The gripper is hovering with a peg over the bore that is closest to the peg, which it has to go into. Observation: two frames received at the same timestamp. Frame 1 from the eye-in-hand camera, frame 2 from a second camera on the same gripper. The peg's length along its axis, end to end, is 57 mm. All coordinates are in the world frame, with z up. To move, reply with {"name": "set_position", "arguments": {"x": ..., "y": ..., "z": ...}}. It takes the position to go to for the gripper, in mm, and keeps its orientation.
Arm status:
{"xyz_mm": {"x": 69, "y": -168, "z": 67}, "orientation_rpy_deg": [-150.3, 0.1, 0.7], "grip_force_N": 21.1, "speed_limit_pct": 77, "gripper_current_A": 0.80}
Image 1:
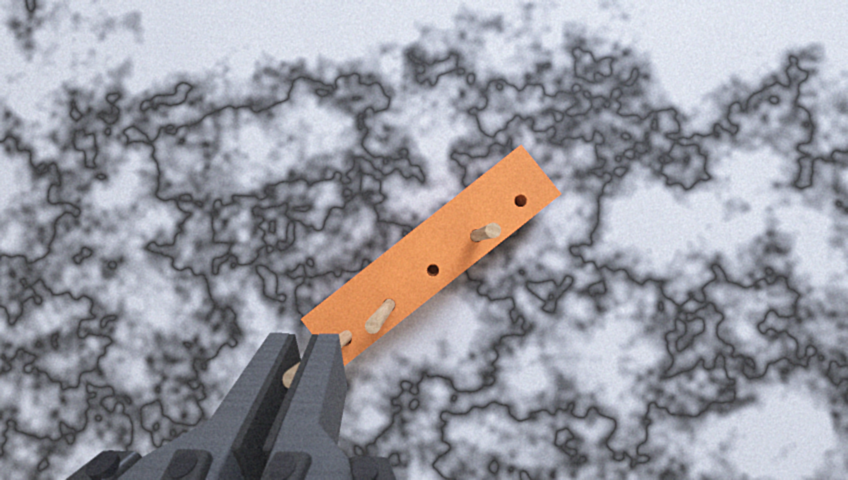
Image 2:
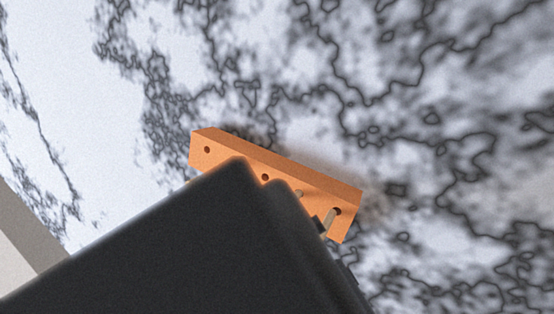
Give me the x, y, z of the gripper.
{"x": 69, "y": -168, "z": 67}

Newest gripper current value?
0.80 A
